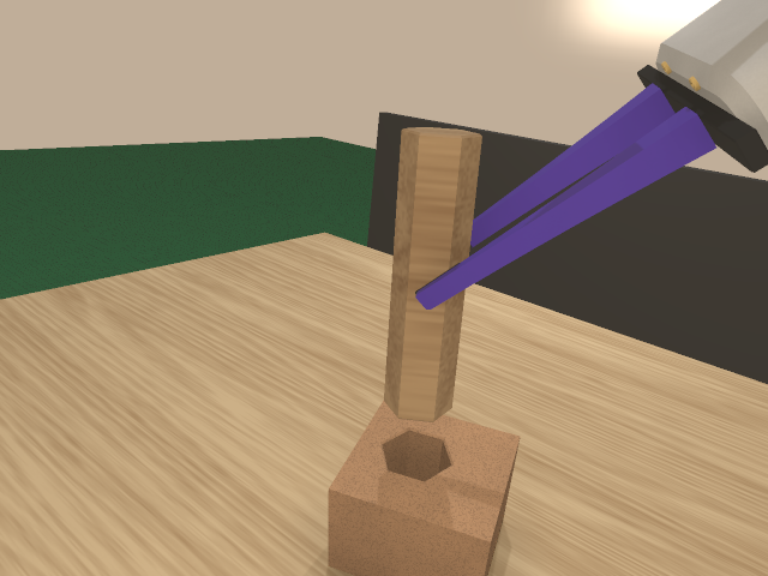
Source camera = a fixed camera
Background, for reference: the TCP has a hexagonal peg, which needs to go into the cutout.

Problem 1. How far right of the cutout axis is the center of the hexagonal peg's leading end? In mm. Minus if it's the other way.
-1.7
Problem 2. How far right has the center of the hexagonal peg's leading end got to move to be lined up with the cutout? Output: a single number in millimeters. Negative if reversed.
1.7
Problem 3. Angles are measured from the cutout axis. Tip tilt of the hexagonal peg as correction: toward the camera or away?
As correction, the tip should be tilted 8° away from the camera.
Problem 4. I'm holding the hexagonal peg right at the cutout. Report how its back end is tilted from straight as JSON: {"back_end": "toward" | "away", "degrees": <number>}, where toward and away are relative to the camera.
{"back_end": "away", "degrees": 8}
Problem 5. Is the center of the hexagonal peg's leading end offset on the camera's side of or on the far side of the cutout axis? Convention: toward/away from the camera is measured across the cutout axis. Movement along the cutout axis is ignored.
Camera's side
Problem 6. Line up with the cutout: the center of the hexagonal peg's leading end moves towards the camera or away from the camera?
Away
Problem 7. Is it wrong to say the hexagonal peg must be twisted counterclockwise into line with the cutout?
Yes
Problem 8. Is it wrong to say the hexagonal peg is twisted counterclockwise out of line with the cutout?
No
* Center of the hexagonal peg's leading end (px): (417, 406)
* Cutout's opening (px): (416, 453)
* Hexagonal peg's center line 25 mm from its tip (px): (421, 357)
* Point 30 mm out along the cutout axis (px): (421, 406)
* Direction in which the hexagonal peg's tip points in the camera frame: [-0.06, 0.93, 0.36]
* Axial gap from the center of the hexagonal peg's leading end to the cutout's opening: 36.2 mm
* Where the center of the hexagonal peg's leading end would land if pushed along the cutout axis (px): (412, 463)
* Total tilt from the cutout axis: 8°
